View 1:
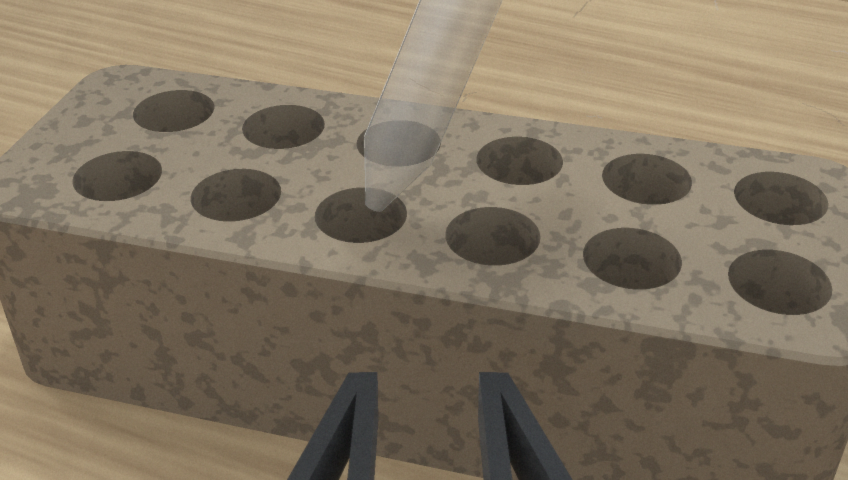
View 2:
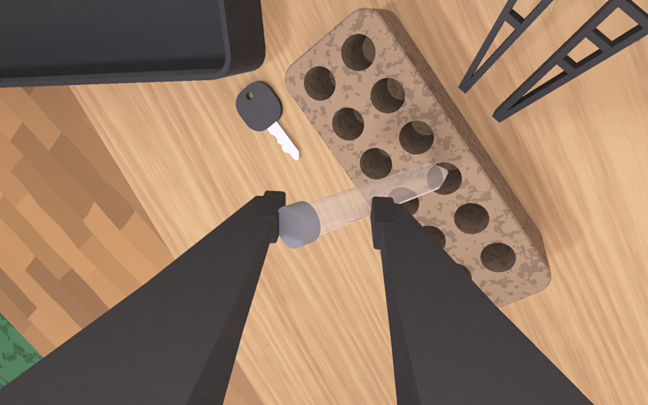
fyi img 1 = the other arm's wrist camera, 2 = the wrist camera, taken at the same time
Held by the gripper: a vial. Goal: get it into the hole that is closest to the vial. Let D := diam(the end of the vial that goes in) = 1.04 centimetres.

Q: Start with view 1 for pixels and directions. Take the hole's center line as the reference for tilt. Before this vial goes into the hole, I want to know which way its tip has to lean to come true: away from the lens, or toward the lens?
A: Away from the lens
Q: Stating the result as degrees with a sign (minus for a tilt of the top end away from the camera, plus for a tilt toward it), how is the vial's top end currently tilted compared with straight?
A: -15°
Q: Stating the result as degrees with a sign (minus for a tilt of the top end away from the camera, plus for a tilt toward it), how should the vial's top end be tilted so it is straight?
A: +15°
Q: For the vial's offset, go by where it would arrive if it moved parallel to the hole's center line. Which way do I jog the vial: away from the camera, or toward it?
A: away
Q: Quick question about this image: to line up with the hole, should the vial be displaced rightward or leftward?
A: It should be displaced leftward.
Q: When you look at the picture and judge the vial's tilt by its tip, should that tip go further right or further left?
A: The tip should go further right.
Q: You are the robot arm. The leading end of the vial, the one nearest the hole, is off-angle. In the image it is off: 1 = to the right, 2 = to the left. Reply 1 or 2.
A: 2
